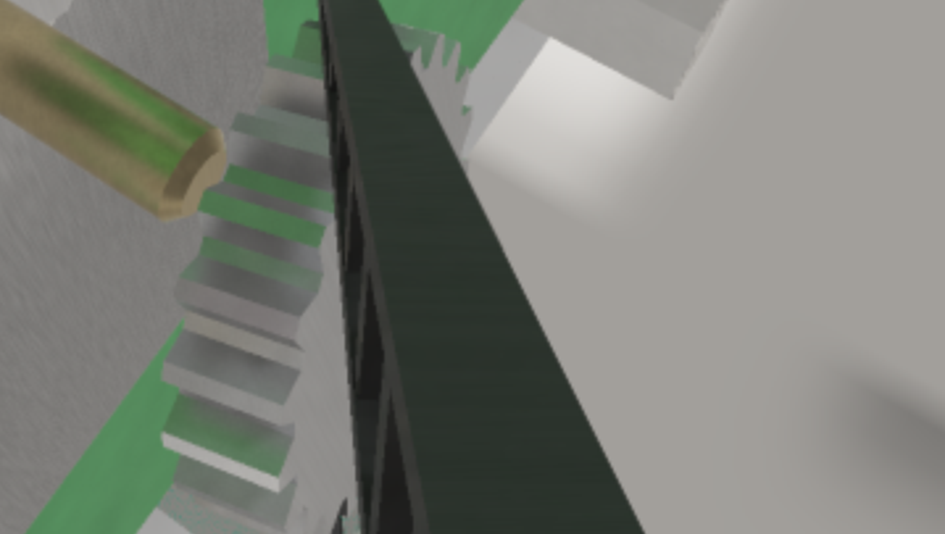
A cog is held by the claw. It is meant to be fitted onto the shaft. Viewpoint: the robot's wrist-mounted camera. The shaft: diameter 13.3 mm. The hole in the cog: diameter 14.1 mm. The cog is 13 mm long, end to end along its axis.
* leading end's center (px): (284, 254)
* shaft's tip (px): (204, 183)
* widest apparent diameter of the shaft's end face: 76 px
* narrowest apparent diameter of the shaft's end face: 23 px
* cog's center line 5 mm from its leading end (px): (324, 266)
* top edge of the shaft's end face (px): (224, 151)
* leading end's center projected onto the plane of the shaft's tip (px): (191, 194)
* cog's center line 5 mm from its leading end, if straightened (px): (321, 277)
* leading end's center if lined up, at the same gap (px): (297, 242)
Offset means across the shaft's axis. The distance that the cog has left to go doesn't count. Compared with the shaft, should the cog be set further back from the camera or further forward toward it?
Further back
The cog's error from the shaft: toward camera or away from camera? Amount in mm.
Toward camera, 2 mm.
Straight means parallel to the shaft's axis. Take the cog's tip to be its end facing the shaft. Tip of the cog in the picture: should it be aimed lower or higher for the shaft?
higher
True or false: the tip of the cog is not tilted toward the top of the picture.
True
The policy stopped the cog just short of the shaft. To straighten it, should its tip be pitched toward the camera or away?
Its tip should be pitched toward the camera.
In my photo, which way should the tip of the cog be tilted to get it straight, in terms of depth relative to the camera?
Toward the camera
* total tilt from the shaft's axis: 15 degrees
